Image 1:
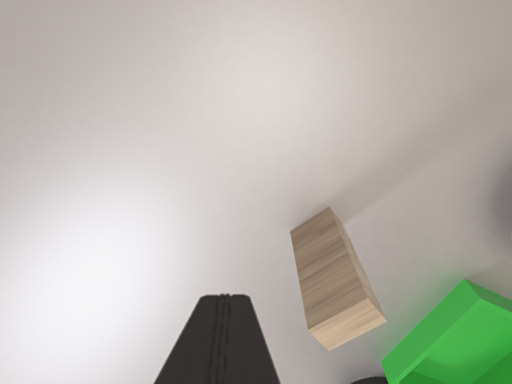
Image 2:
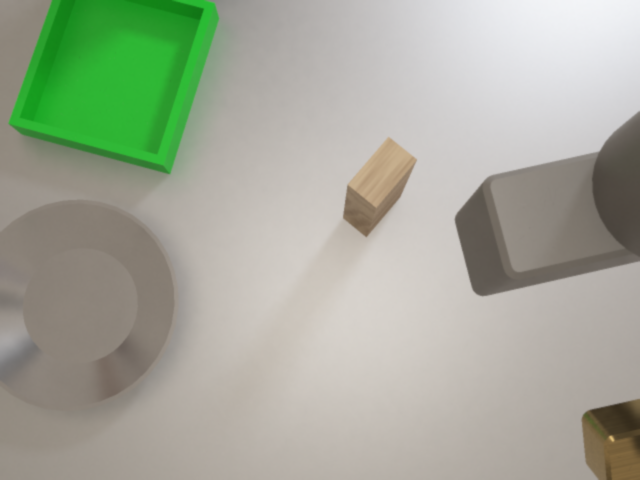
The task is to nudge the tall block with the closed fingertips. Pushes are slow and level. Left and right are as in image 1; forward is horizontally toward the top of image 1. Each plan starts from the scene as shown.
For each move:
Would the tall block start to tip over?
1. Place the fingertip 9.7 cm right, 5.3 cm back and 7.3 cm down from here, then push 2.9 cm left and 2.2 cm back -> Yes.
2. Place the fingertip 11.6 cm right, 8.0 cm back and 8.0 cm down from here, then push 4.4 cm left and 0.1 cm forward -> Yes.
